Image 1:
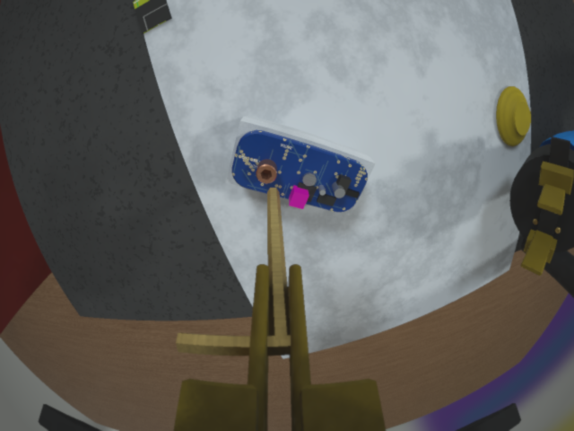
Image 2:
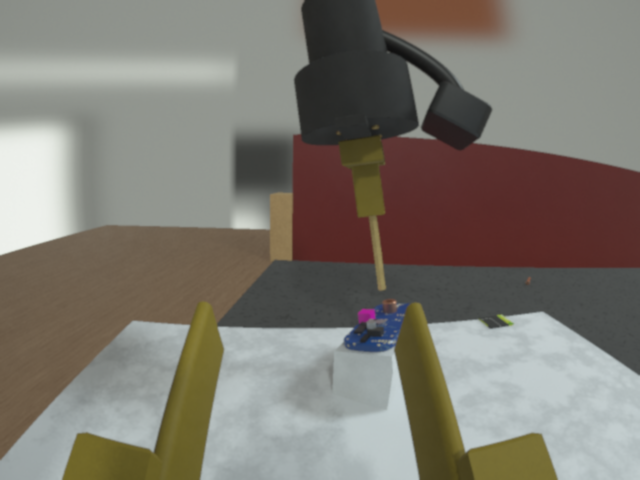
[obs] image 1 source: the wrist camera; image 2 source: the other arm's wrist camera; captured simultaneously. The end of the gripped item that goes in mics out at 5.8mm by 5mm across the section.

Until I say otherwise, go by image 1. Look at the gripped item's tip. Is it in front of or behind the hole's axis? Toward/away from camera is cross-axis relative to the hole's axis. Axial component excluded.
Behind
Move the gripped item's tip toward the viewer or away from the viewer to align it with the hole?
Toward
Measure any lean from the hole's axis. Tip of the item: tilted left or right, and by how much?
Left by 3°
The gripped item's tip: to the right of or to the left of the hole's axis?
Right
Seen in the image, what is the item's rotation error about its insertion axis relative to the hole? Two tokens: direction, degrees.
anticlockwise 16
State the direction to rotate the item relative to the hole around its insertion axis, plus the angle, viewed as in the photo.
clockwise, 16°
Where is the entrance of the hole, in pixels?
(266, 174)
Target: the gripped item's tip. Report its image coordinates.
(273, 192)
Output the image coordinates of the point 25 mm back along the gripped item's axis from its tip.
(274, 224)
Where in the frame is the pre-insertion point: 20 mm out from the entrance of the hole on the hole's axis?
(263, 194)
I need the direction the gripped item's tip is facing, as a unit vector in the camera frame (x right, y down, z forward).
[-0.07, -0.58, 0.81]
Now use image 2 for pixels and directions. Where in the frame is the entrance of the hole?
(389, 301)
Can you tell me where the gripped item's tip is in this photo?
(382, 289)
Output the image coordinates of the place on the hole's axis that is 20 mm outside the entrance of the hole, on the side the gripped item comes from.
(386, 274)
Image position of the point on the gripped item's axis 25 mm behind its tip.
(377, 255)
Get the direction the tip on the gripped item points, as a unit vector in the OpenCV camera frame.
[0.16, 0.98, 0.15]
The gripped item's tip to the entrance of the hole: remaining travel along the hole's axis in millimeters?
10.5 mm
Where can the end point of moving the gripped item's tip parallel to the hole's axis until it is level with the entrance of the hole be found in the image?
(383, 303)
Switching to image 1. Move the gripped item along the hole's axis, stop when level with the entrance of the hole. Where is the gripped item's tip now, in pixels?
(273, 181)
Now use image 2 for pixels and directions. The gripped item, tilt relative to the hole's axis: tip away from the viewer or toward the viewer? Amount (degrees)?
3° away
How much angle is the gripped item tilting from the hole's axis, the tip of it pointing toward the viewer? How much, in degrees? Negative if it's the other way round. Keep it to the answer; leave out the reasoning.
-3
